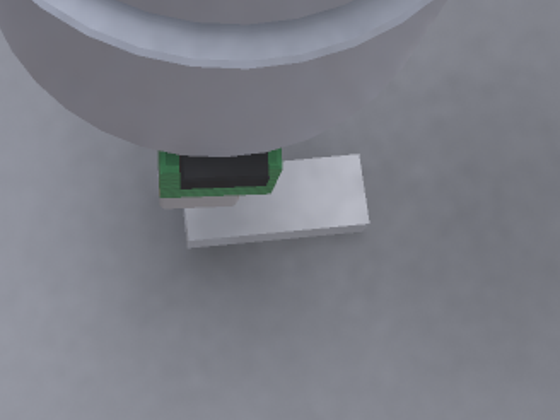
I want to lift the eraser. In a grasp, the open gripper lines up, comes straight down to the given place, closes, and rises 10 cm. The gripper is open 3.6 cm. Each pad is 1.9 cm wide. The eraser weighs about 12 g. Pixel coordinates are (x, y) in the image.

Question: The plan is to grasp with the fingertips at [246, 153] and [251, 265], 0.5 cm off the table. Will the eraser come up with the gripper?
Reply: Yes
